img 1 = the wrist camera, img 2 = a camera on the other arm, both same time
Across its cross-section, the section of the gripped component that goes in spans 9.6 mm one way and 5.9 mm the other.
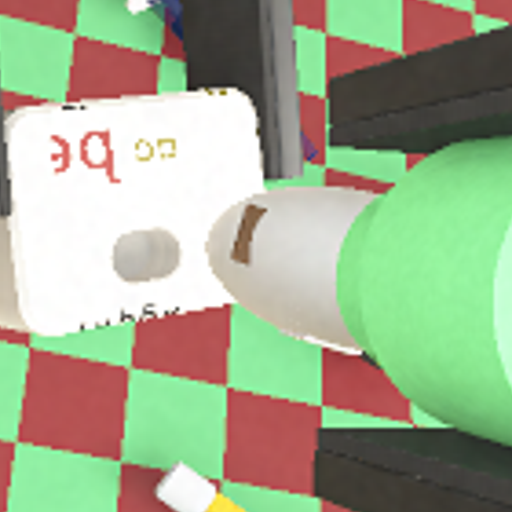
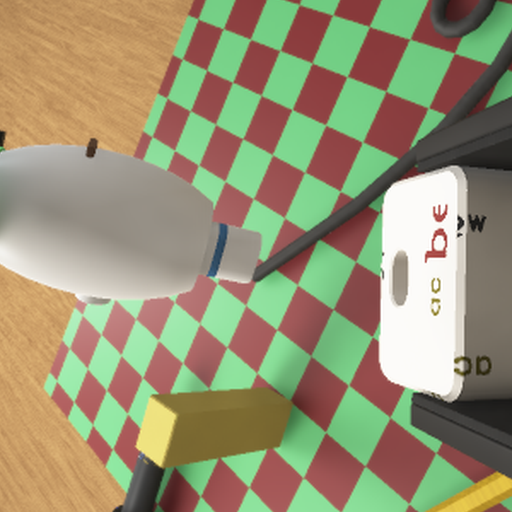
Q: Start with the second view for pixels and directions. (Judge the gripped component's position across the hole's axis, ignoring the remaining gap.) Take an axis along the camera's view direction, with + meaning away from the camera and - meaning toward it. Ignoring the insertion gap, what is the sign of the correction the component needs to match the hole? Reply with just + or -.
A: +

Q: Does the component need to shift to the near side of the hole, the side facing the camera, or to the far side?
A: far

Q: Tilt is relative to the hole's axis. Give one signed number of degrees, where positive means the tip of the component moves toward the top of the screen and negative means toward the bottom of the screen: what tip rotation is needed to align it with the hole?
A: 9.8

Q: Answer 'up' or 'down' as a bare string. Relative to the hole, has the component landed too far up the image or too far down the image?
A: up
